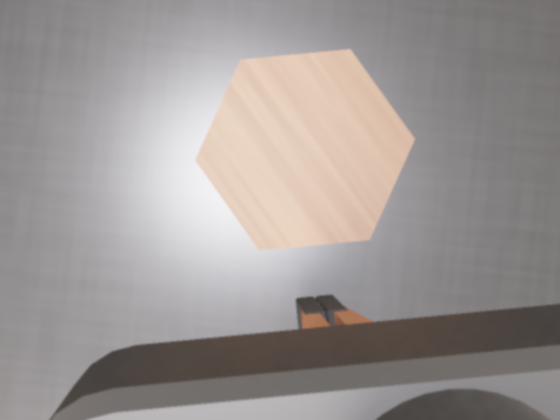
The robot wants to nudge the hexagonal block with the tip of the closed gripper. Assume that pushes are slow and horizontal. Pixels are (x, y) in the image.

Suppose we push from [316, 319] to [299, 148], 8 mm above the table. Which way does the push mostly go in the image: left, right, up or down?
up

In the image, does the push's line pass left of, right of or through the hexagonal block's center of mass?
Through it

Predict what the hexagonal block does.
It slides along with almost no turn.
